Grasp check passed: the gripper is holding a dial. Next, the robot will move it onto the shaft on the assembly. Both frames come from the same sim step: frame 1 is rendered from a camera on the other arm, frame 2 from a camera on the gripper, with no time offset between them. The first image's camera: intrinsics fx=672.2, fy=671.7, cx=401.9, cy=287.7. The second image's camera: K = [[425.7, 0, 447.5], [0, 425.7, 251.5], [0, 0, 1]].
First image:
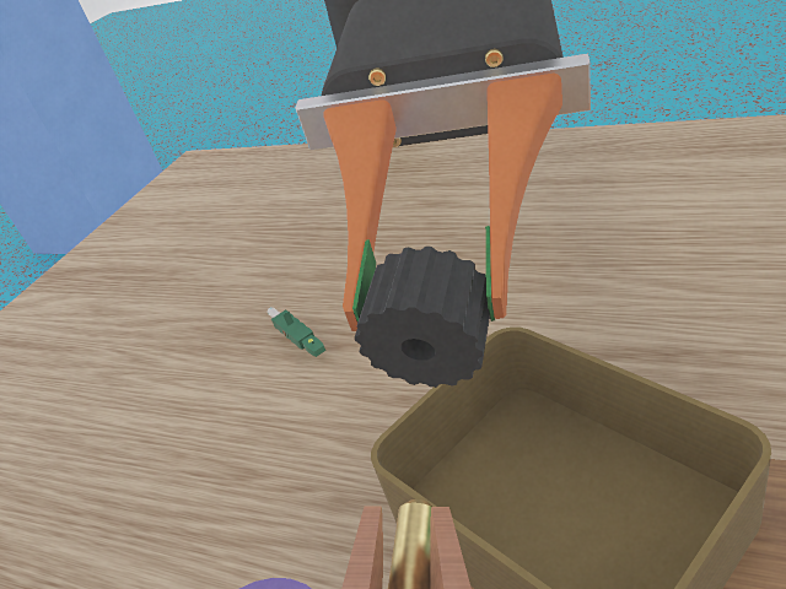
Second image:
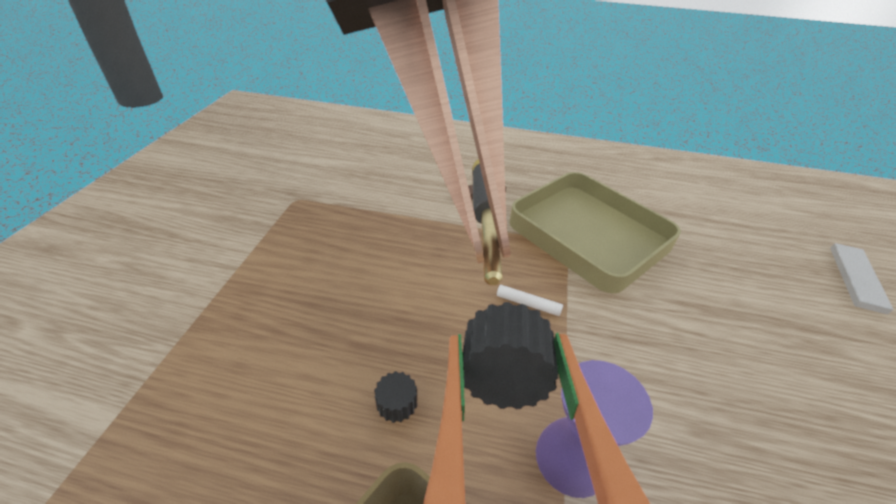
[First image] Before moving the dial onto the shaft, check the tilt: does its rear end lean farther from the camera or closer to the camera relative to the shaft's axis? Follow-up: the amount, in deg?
Closer, 4 degrees
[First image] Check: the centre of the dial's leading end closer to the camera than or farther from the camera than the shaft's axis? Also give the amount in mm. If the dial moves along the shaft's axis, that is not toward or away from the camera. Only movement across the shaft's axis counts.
Closer, 4 mm
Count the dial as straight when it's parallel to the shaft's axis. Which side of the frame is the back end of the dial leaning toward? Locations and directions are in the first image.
Right
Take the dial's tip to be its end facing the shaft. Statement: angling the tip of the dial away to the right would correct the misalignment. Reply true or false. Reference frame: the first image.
true
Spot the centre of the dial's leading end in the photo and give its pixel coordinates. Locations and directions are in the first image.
(418, 349)
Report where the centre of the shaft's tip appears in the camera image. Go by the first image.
(419, 504)
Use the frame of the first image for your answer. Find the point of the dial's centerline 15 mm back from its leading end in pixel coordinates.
(431, 294)
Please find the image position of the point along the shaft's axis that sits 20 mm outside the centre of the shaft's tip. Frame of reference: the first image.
(430, 408)
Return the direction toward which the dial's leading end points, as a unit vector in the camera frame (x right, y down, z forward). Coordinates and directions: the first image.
[-0.21, 0.74, -0.64]
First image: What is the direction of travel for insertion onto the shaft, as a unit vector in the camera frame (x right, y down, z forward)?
[-0.13, 0.71, -0.70]
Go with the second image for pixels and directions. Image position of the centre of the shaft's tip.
(493, 281)
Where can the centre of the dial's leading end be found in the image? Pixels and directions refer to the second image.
(508, 335)
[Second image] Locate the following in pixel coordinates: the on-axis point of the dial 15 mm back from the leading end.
(508, 375)
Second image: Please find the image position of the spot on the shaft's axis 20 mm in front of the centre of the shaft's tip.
(496, 320)
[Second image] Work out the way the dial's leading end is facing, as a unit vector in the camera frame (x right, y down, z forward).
[0.13, -0.56, 0.82]
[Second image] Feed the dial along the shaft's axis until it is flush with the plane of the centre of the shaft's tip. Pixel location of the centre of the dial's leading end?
(502, 270)
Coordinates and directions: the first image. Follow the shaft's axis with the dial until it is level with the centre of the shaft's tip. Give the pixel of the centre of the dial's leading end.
(397, 490)
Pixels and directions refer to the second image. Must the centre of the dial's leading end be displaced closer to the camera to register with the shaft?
No
